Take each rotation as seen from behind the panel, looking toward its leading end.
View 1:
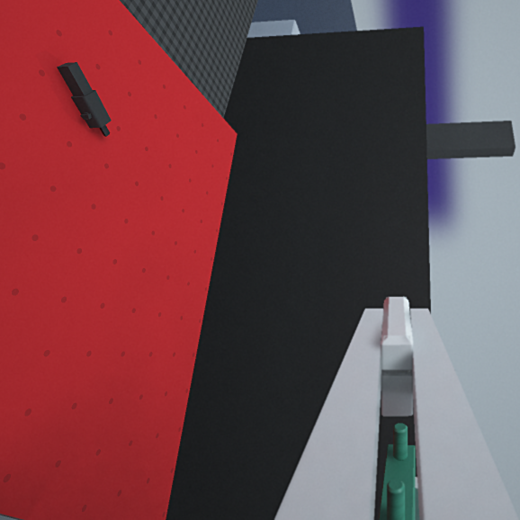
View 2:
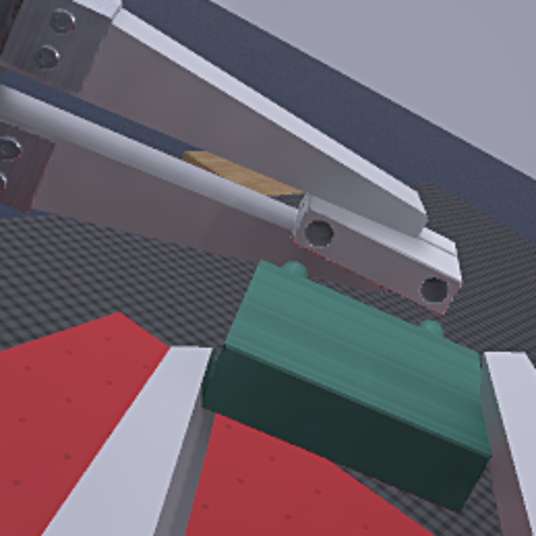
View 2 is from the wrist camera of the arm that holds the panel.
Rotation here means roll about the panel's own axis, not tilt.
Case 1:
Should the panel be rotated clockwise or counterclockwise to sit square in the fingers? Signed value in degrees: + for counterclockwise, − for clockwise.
22
